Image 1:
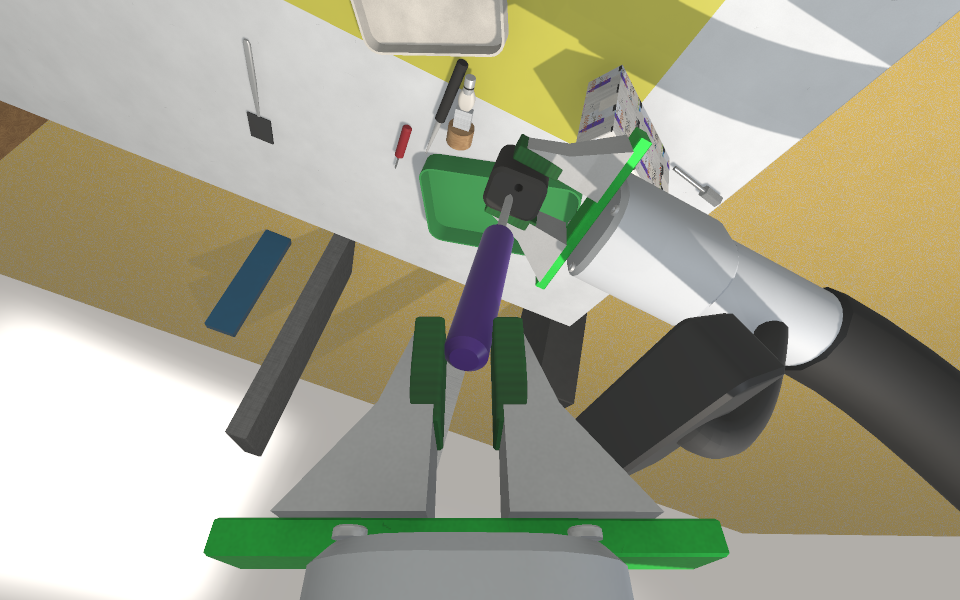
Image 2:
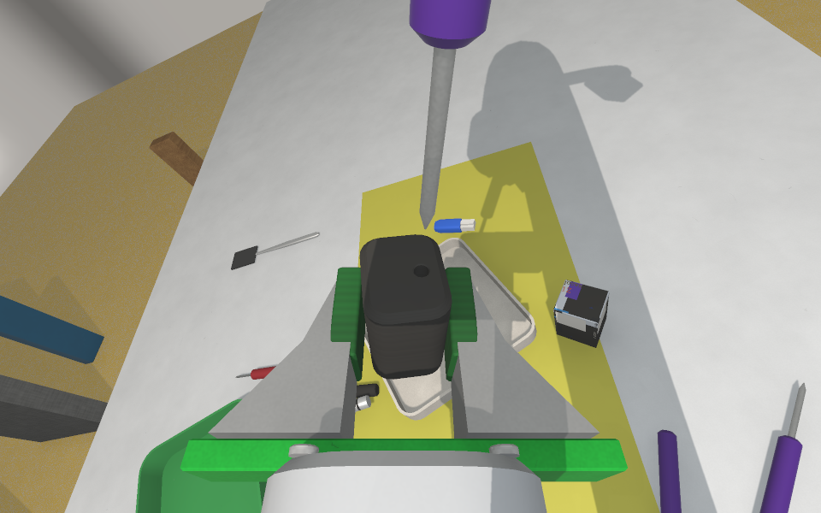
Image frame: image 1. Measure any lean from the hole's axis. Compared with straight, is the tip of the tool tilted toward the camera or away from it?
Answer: The tip is tilted 2.2° away from the camera.

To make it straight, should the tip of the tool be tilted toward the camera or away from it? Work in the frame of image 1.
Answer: The tip should be tilted 2.2° toward the camera.

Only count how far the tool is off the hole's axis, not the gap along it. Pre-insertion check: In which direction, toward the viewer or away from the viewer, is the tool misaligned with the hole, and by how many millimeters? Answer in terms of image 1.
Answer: Toward the viewer, 1.3 mm

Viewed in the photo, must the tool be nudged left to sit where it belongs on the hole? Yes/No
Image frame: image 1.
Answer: No

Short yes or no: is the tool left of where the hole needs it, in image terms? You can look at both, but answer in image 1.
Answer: Yes

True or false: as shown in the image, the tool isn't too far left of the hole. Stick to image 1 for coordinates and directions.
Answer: False
